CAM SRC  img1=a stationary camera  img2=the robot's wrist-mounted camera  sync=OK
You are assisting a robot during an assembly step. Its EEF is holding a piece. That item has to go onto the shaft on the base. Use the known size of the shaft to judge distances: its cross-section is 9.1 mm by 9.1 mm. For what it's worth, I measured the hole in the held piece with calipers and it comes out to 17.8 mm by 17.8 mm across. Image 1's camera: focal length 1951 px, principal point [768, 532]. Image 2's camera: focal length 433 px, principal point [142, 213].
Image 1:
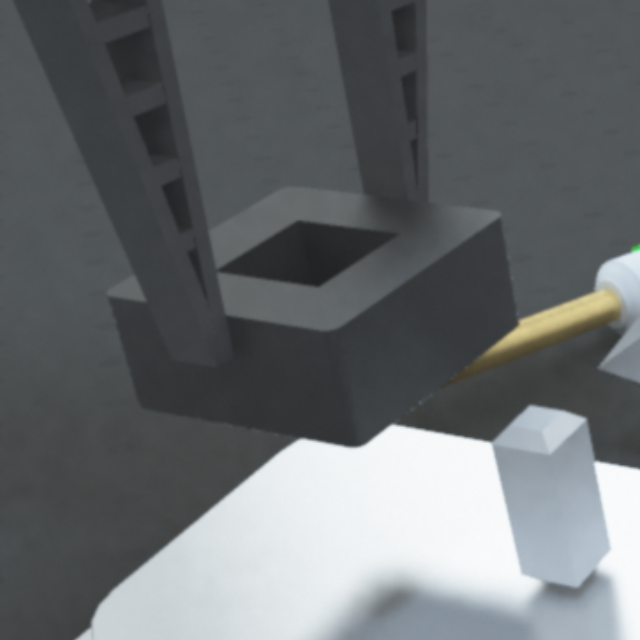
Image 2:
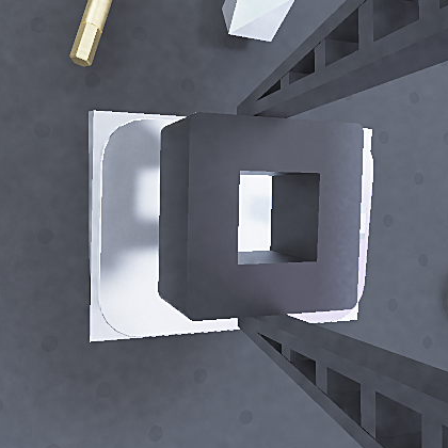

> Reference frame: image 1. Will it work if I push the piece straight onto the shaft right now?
No. Swing the piece's tail end 2 degrees left and 2 degrees to the near side, pivoting on its leading end. Move the piece 0.0244 m right and 0.0253 m to the near side. Then guide it straight on.
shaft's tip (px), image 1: [536, 418]
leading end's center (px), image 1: [333, 364]
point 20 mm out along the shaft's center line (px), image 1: [507, 281]
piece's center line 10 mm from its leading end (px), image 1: [318, 299]
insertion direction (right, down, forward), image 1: [0.11, 0.82, 0.56]
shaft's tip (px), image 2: [357, 223]
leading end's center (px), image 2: [237, 213]
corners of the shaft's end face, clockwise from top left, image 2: [349, 213], [366, 213], [364, 233], [348, 233]
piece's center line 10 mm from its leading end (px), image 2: [260, 215]
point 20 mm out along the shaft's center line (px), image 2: [427, 234]
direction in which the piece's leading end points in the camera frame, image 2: [-0.28, -0.05, 0.96]
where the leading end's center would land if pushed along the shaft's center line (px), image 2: [235, 212]
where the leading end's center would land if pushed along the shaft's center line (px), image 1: [335, 372]
